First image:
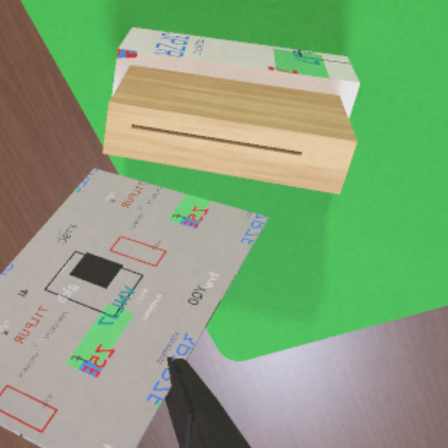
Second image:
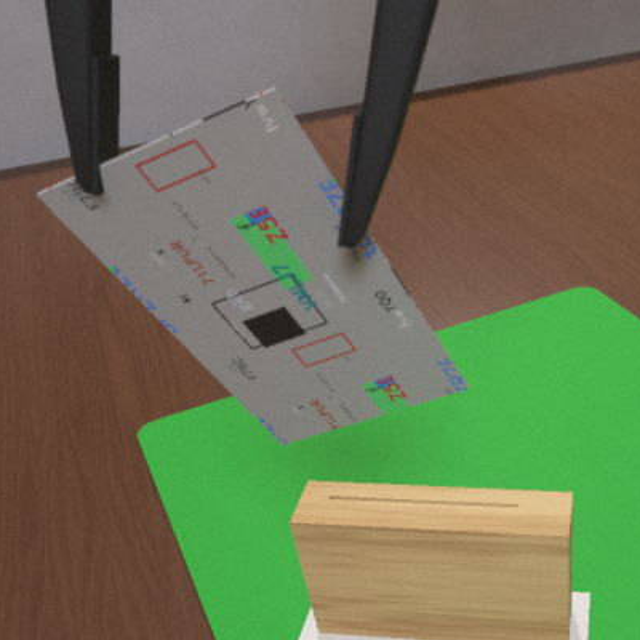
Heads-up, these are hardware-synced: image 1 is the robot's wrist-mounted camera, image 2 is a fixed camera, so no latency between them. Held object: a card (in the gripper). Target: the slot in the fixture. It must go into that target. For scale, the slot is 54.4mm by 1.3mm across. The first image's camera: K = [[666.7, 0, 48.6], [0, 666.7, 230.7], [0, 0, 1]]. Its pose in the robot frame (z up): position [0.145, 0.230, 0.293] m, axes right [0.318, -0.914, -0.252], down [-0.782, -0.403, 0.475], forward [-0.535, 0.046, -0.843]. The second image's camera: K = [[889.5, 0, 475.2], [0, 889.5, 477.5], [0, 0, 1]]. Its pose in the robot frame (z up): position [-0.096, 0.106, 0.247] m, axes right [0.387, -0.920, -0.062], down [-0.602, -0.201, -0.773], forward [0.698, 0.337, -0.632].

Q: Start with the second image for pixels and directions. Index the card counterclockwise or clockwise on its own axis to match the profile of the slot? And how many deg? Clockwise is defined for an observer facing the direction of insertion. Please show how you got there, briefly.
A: Across its tip, its midline runs from [287, 443] to [464, 389]
Matched to the slot, that would run from [288, 435] to [463, 397]
So it's rolled about 6° counterclockwise
Answer: 6° clockwise

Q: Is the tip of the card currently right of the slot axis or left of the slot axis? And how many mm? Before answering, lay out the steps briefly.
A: Tip at [372, 417], slot at [422, 501]
Gap along the axis ≈ 32.6 mm
Pushed straight in, it lands at [388, 512]
Its miss has a component of 35.0 px left
Scale that way ≈ 3.57 px/mm
Offset = 35.0 / 3.57 = 9.8 mm
Answer: 9.8 mm left

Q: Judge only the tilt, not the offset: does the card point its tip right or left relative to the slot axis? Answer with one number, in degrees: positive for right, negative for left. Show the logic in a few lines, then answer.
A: Tip at [372, 417]
50 mm back along its center line: [261, 280]
If it were straight, that would be at [342, 232]
The difference has a component of 85.4 px left
At about 4.64 px/mm, that's 85.4 / 4.64 = 18.4 mm
Its tail end leans asin(18.4 / 50) = 22° that way, so its tip points right
Answer: 22

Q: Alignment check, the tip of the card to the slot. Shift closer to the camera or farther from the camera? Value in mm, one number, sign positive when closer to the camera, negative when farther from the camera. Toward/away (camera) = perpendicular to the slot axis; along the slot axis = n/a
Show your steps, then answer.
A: The second image: tip at [372, 417], slot at [422, 501]
The first image: tip at [175, 191], slot at [214, 139]
Let g be the gap along the axis, d the offset away from the second image's camera, and s the offset to the right in the second image
s ≈ -9.8 mm
In the second image it looks 23.1 mm out along the axis: 0.76 g + 0.65 d + 0.02 s = 23.1
In the first image it looks 15.7 mm out along the axis: 0.36 g - 0.91 d - 0.2 s = 15.7
Solving: g = 32.6 mm, d = -2.2 mm
Answer: -2.2

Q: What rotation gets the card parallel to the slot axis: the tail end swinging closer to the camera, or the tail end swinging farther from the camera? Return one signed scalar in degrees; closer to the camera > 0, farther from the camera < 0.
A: -11
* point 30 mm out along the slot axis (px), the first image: [210, 177]
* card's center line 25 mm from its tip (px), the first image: [135, 246]
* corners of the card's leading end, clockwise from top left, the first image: [98, 168], [263, 215], [263, 217], [98, 171]
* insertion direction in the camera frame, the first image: [0.25, -0.47, 0.84]
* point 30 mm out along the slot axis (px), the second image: [410, 414]
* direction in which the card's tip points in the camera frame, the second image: [0.39, 0.54, 0.75]
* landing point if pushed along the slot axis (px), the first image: [184, 149]

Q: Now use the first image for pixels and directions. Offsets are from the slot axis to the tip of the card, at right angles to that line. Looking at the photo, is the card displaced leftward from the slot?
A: Yes
